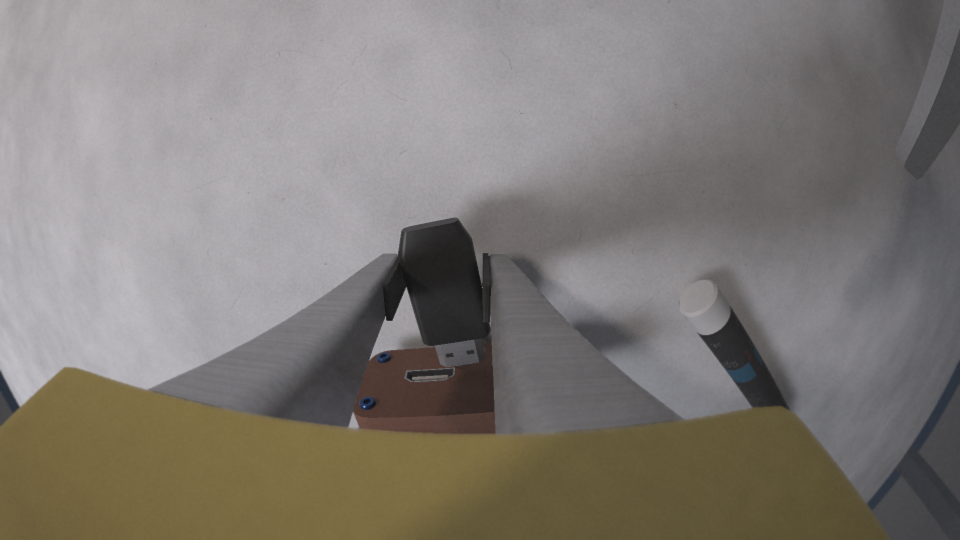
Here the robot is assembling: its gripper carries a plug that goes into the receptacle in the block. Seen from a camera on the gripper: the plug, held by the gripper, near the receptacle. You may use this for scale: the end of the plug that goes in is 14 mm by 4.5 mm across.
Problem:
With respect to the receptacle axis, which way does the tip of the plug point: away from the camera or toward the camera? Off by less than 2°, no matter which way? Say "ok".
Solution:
ok
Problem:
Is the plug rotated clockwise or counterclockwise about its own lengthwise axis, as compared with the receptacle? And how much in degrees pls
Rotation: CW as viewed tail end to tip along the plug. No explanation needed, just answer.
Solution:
0°
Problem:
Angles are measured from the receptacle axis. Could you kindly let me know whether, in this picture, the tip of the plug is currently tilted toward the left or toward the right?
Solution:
The tip is tilted toward the right.
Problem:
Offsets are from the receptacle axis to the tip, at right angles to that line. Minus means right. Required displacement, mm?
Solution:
11 mm
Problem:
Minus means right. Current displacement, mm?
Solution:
-11 mm
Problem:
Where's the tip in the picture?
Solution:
[463, 361]
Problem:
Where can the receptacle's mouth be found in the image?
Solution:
[429, 375]
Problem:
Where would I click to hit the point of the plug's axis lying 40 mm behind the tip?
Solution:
[431, 234]
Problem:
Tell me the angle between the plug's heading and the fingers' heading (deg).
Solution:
90°
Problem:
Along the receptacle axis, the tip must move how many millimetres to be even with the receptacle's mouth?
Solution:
4 mm
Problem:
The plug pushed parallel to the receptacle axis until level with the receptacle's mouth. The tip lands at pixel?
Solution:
[465, 371]
